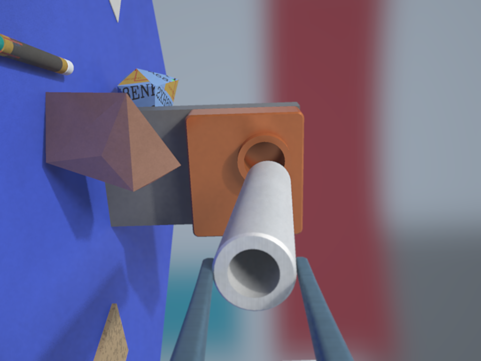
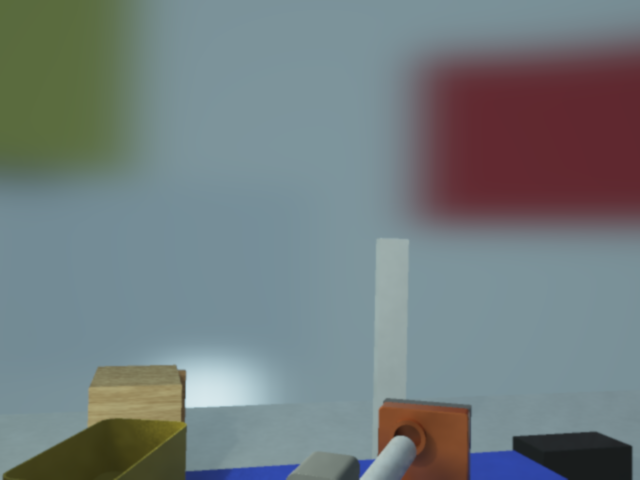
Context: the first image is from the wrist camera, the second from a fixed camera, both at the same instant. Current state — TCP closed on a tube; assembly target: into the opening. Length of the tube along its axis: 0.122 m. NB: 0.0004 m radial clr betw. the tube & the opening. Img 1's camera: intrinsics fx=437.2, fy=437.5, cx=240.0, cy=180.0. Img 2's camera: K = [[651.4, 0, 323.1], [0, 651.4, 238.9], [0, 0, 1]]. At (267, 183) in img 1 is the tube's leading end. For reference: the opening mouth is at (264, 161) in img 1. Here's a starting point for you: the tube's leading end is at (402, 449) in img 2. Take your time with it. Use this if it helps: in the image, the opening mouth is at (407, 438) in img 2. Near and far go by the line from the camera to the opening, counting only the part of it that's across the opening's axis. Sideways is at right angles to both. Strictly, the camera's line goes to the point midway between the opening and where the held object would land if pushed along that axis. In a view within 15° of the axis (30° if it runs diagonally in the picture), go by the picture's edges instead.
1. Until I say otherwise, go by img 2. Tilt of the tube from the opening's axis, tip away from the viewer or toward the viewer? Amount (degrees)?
toward, 7 degrees
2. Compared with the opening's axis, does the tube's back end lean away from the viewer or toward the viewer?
away
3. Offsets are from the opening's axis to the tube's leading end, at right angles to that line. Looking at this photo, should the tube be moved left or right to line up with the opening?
It should be moved left.
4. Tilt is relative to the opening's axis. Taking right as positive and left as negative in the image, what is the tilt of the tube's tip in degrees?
3°
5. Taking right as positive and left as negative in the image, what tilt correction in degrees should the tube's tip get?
-3°
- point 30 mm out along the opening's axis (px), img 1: (267, 175)
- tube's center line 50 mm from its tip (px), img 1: (264, 207)
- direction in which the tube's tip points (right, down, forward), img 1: [0.10, -0.22, 0.97]
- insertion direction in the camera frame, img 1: [0.00, -0.32, 0.95]
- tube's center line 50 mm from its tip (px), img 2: (387, 470)
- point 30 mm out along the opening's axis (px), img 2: (402, 447)
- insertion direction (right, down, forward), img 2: [0.28, 0.03, 0.96]
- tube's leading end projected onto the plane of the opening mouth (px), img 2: (408, 438)
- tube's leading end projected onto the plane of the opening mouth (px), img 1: (264, 164)
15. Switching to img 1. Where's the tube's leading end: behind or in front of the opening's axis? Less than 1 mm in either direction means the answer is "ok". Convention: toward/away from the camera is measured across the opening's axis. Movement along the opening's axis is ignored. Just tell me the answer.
behind
